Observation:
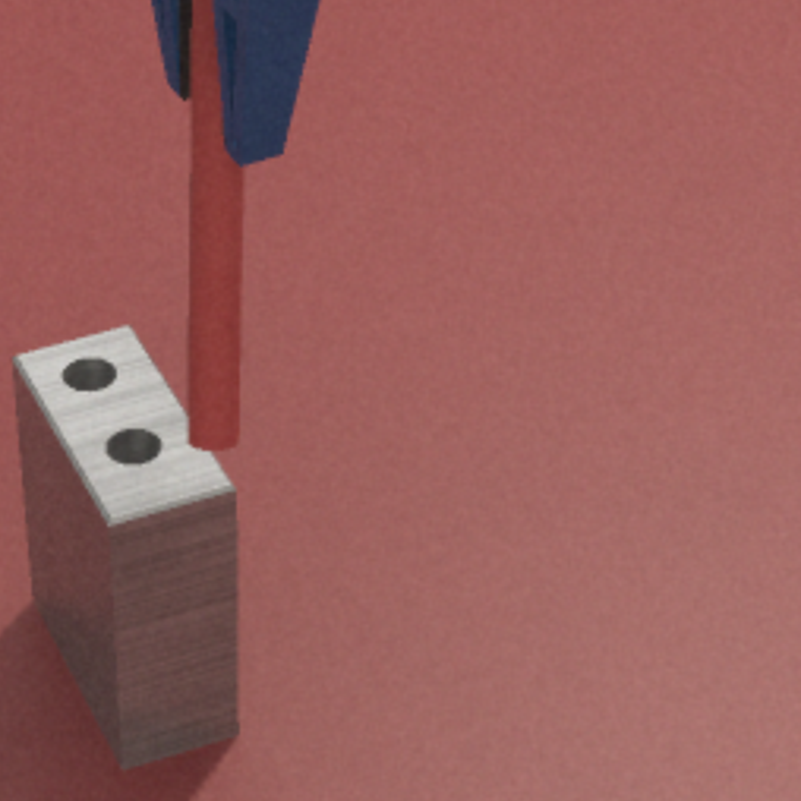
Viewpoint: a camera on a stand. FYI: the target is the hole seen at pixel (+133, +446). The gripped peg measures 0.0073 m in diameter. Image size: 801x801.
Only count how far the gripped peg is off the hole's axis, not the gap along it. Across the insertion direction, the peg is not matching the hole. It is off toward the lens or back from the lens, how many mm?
Toward the lens, 11 mm.
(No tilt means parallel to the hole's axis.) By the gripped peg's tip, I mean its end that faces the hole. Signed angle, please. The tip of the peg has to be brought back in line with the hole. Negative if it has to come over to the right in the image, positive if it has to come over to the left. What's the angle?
-2°
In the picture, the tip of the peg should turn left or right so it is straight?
right
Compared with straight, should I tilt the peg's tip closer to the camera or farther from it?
Farther from the camera.
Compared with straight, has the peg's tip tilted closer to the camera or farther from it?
Closer to the camera.
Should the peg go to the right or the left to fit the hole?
It should go to the left.
